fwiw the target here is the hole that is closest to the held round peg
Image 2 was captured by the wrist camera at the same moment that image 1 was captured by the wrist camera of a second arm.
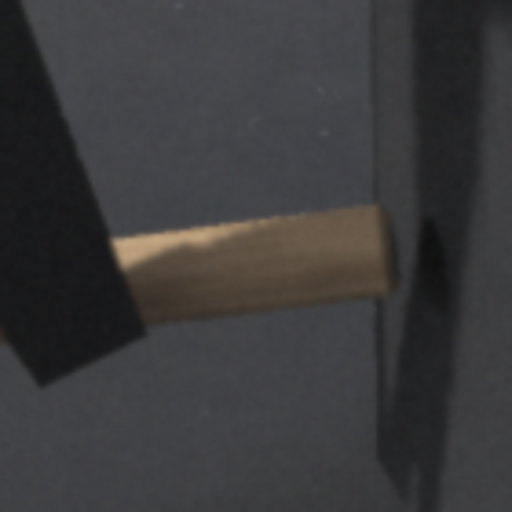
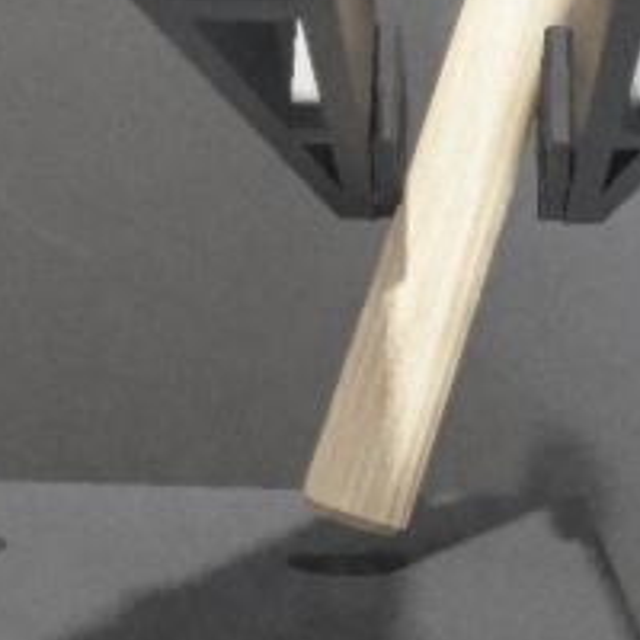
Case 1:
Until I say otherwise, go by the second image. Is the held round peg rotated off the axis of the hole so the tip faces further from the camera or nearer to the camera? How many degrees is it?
7 degrees nearer
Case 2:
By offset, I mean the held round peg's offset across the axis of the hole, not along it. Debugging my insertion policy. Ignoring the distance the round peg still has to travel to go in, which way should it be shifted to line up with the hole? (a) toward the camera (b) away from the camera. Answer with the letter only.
b
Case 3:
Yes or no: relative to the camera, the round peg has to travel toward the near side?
No
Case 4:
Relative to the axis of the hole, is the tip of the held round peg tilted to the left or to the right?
left
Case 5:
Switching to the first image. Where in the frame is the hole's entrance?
(431, 268)
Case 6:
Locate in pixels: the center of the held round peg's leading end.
(394, 248)
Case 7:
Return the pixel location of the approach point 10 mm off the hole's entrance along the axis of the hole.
(331, 278)
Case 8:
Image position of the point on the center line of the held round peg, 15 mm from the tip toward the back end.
(242, 268)
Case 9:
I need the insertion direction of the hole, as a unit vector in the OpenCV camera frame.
[0.98, -0.07, 0.18]
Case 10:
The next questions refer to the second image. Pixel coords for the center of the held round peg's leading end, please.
(350, 521)
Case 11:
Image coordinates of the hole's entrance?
(349, 560)
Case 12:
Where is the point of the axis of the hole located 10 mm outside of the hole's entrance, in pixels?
(351, 437)
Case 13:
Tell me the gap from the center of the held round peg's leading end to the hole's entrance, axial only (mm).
4
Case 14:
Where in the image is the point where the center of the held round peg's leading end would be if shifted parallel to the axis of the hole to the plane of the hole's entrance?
(349, 567)
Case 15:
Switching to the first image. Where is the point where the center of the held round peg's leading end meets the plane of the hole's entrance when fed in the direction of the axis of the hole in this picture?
(430, 245)
